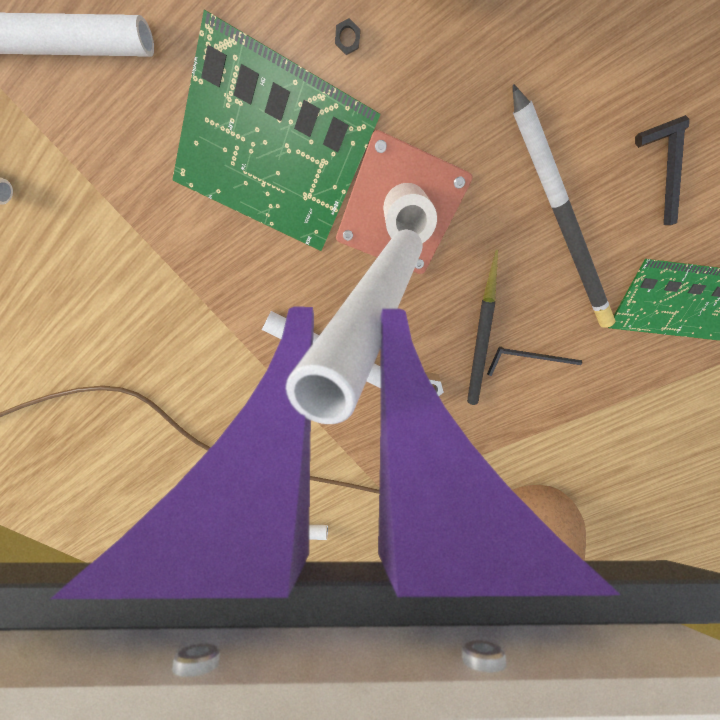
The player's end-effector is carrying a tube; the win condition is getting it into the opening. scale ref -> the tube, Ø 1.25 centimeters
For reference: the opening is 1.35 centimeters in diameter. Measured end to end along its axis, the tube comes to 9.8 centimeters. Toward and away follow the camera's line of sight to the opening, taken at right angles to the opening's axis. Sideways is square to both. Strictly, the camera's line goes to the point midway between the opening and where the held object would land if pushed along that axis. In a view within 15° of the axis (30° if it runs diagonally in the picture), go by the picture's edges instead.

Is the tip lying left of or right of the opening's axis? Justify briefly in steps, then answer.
Tip at (406, 246), opening at (411, 221)
Gap along the axis ≈ 24.7 mm
Pushed straight in, it lands at (401, 229)
Its miss has a component of 12.0 px left
Scale that way ≈ 2.35 px/mm
Offset = 12.0 / 2.35 = 5.1 mm
So: Left
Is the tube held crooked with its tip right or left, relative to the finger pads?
Right
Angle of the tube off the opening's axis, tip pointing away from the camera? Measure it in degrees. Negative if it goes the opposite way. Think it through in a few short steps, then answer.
Tip at (406, 246)
50 mm back along its center line: (378, 294)
If it were straight, that would be at (421, 302)
The difference has a component of 19.9 px towards the camera
At about 3.32 px/mm, that's 19.9 / 3.32 = 6.0 mm
Its back end leans asin(6.0 / 50) = 7° that way, so its tip points away from the camera
So: 7
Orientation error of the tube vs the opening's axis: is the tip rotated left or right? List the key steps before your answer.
Tip at (406, 246)
50 mm back along its center line: (378, 294)
If it were straight, that would be at (421, 302)
The difference has a component of 37.9 px left
At about 3.67 px/mm, that's 37.9 / 3.67 = 10.3 mm
Its back end leans asin(10.3 / 50) = 12° that way, so its tip points right
So: Right
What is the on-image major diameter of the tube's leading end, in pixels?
33 px
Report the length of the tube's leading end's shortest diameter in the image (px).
32 px
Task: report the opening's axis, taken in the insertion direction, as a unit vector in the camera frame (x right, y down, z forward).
[0.02, -0.56, 0.83]
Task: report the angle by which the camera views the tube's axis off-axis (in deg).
17°
